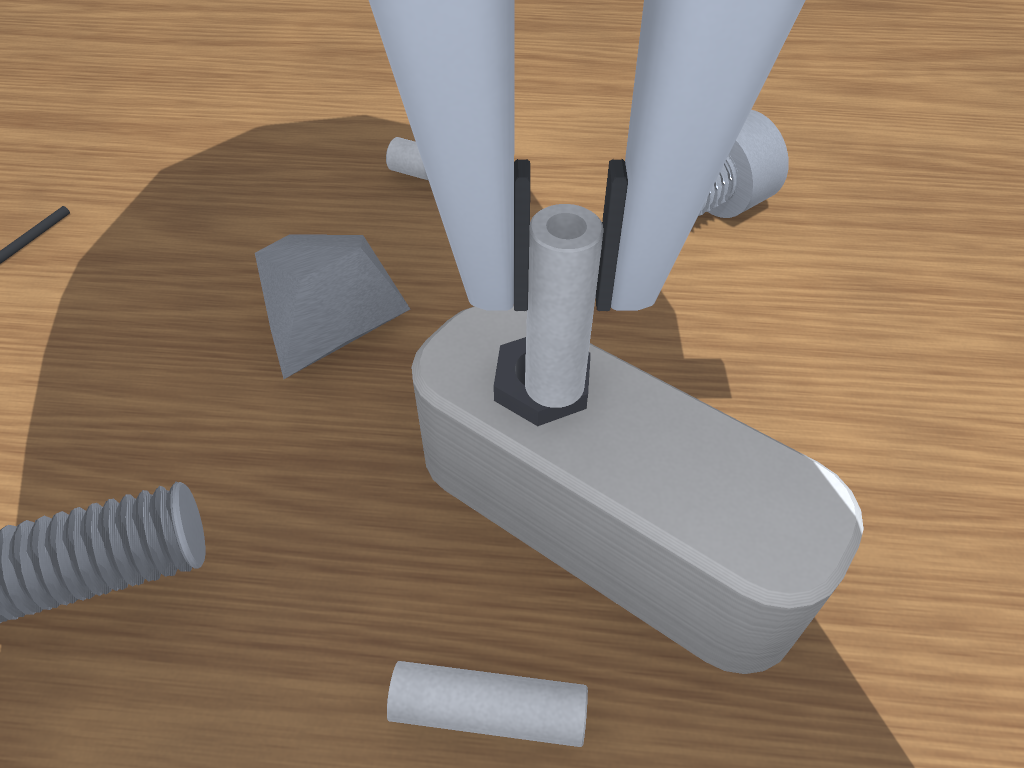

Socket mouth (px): (543, 369)
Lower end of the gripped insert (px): (554, 384)
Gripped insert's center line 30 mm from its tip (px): (565, 235)
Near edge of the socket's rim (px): (541, 390)
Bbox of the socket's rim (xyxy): [515, 348, 570, 390]
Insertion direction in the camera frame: [0.00, 0.63, 0.78]
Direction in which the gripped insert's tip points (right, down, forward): [0.00, 0.63, 0.78]
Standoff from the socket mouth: 8 mm
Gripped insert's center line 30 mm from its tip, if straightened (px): (564, 235)
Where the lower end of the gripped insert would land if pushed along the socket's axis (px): (552, 414)
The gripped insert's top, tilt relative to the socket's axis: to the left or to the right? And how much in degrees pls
Right, 0.3 degrees
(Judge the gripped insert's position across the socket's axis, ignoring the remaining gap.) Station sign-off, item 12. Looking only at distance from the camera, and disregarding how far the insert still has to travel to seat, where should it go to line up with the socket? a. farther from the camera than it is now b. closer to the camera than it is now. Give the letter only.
a
